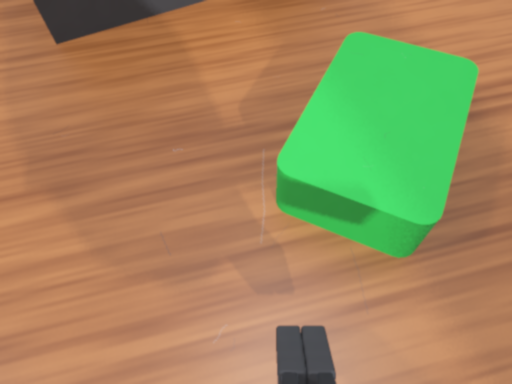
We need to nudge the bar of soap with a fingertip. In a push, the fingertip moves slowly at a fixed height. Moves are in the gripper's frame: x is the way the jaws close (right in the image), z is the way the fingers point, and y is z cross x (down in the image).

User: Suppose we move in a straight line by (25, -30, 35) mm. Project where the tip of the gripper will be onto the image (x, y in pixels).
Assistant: (363, 204)

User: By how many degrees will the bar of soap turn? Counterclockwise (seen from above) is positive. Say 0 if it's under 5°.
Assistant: 0

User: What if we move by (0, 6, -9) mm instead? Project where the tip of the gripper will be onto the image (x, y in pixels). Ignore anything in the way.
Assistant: (302, 377)

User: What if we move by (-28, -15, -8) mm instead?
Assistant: (199, 307)
